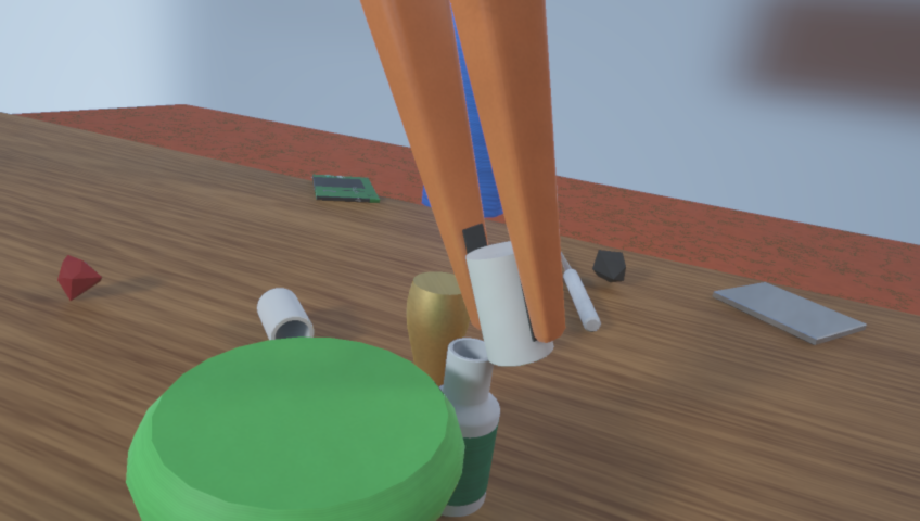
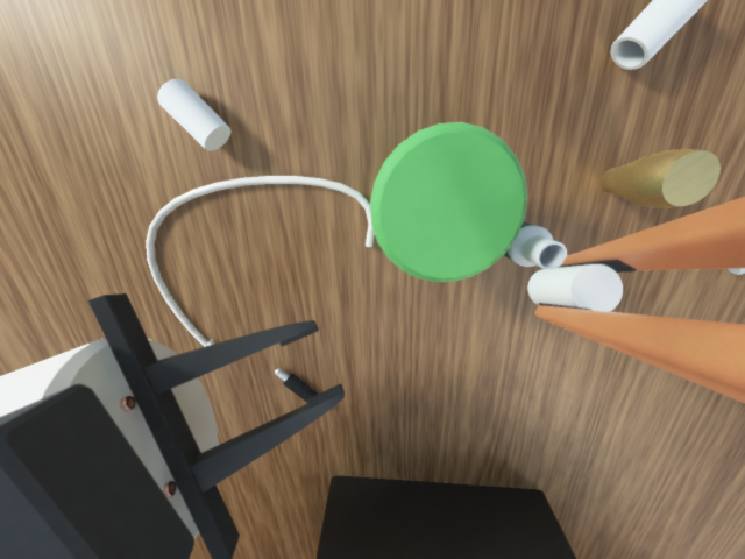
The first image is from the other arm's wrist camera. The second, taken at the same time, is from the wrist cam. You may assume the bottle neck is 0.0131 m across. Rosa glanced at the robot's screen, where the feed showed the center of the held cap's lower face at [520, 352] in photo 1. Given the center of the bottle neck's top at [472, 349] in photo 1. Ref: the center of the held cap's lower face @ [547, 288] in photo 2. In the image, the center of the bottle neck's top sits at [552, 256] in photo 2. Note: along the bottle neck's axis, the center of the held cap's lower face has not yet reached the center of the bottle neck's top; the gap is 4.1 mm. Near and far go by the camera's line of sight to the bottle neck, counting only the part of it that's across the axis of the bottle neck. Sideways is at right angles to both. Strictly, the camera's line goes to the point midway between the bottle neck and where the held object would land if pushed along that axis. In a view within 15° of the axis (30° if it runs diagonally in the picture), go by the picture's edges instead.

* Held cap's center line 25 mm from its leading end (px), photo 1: [502, 262]
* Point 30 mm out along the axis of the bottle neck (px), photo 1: [487, 247]
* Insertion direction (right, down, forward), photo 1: [-0.12, 0.93, 0.34]
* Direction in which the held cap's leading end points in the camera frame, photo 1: [0.21, 0.96, 0.20]
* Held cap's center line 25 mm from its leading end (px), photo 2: [589, 289]
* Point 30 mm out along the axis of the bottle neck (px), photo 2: [602, 278]
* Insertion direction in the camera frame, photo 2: [0.04, -0.35, 0.94]
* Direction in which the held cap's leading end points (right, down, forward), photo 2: [0.03, 0.01, 1.00]
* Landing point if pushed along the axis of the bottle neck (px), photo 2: [542, 285]
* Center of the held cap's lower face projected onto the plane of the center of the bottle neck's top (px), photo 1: [518, 366]
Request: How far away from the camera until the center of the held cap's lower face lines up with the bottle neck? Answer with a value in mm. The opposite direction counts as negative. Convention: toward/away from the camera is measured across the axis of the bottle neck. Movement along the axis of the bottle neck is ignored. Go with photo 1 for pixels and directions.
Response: 4.7
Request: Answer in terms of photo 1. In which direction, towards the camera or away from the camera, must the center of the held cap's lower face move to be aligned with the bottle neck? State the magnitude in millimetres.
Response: Away, 4.7 mm
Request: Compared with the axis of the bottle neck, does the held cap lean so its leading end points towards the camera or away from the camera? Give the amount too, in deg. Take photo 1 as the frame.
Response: Towards, 6 degrees
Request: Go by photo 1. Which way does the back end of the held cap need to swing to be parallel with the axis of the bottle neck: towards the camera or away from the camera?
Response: Towards
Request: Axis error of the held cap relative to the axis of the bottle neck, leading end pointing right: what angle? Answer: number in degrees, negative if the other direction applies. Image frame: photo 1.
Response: 20
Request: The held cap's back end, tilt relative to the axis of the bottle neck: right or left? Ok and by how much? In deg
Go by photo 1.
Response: Left, 20 degrees
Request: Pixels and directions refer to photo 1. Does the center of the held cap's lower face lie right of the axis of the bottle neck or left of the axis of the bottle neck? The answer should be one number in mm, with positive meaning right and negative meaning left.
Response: 13.1
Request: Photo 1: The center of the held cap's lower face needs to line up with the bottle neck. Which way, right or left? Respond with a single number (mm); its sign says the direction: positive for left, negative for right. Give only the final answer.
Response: 13.1
